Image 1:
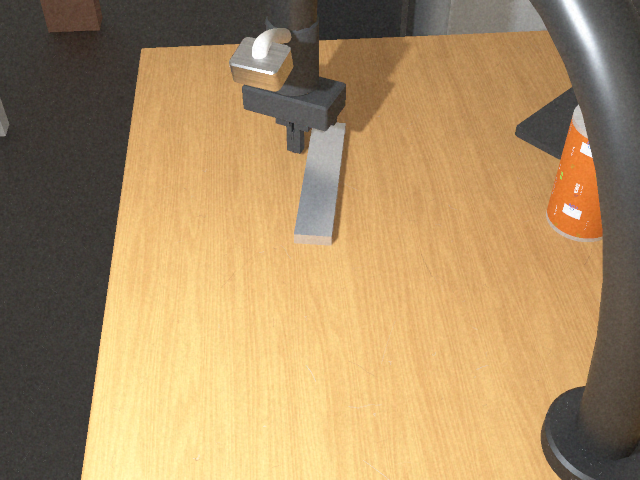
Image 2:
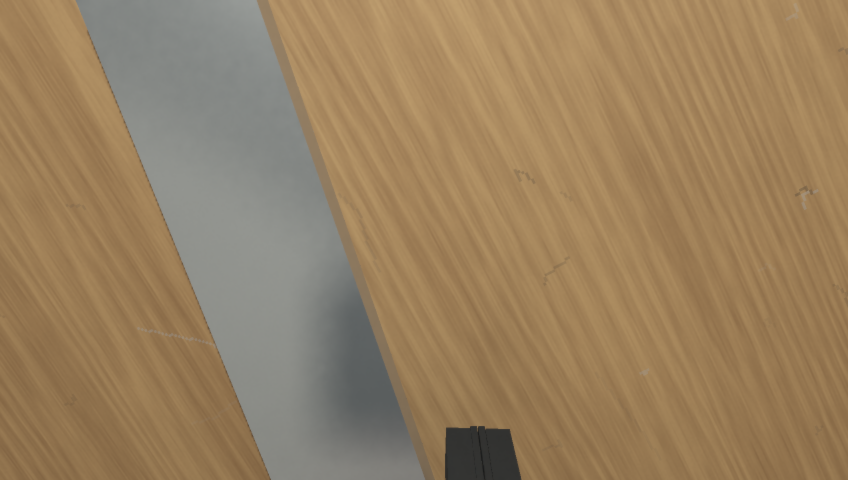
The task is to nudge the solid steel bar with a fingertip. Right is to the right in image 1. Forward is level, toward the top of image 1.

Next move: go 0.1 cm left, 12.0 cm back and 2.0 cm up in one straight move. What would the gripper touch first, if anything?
Nothing
